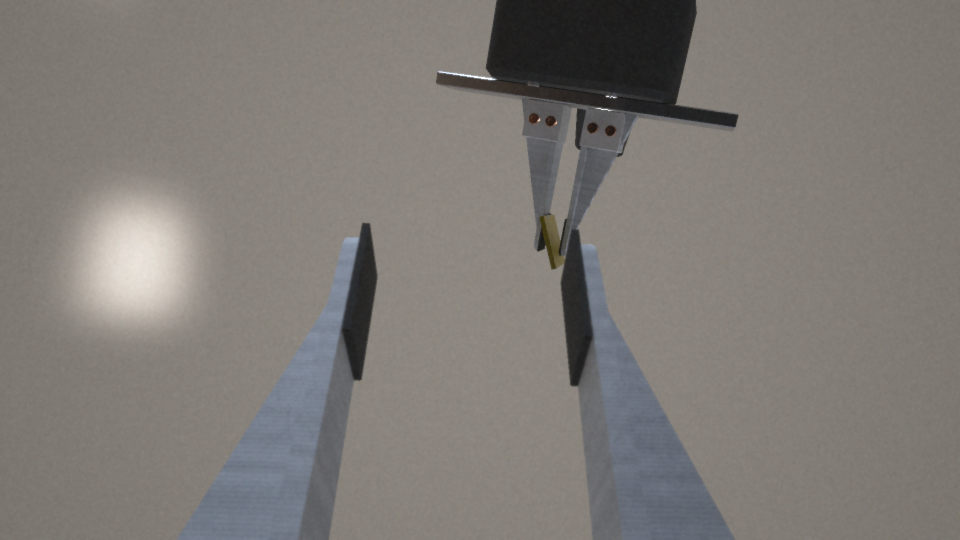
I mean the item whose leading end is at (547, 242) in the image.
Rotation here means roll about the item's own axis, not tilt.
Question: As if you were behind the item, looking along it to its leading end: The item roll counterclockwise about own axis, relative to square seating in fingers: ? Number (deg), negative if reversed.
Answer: -25

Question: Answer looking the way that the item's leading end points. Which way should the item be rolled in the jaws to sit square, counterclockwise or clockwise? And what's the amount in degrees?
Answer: 25° counterclockwise

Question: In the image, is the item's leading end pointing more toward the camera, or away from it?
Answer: toward

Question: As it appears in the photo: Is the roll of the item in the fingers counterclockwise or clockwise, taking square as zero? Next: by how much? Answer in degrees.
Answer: 25° counterclockwise
